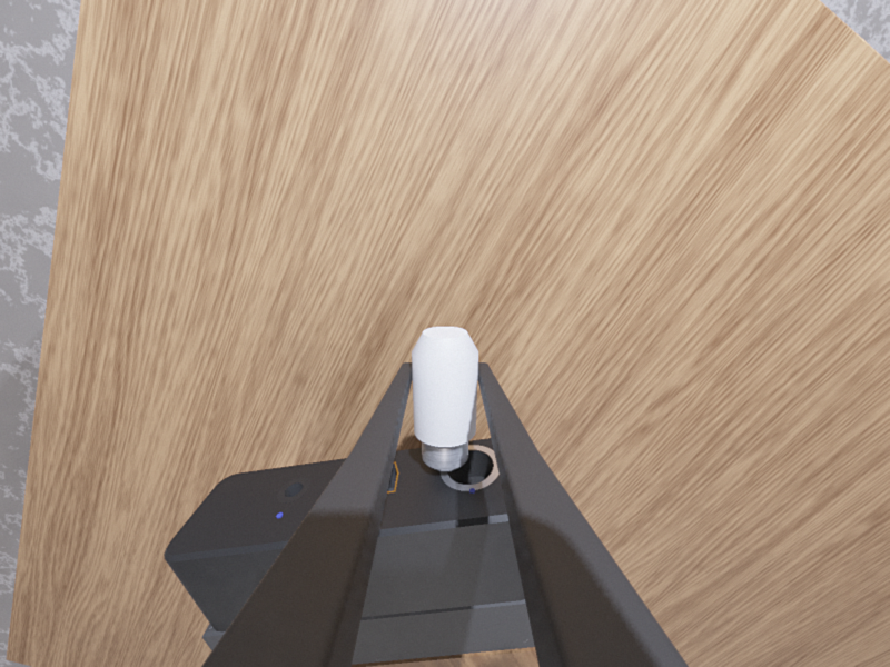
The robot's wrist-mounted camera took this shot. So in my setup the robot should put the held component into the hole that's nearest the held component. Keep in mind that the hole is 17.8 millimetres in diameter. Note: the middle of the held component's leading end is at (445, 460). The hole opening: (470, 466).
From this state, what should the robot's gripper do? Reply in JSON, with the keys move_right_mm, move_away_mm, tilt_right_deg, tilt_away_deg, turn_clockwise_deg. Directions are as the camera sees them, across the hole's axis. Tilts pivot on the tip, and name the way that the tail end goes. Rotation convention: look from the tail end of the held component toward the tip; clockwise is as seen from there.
{"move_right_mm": 8.9, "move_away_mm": -3.0, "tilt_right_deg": -11, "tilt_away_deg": -5, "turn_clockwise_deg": 0}
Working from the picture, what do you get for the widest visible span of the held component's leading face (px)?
32
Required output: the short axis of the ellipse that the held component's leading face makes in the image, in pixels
20
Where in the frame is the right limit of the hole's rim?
(493, 461)
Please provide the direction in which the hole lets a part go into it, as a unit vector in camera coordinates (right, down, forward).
[0.17, 0.92, 0.36]
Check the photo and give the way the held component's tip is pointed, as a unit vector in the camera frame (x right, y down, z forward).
[0.00, 0.96, 0.27]
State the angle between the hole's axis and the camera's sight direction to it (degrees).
47.0
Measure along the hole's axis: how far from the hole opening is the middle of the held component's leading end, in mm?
3 mm
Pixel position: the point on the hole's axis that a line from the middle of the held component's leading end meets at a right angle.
(469, 461)
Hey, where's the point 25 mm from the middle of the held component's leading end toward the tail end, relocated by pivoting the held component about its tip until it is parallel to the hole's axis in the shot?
(432, 406)
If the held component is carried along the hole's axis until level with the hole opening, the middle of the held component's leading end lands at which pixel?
(446, 465)
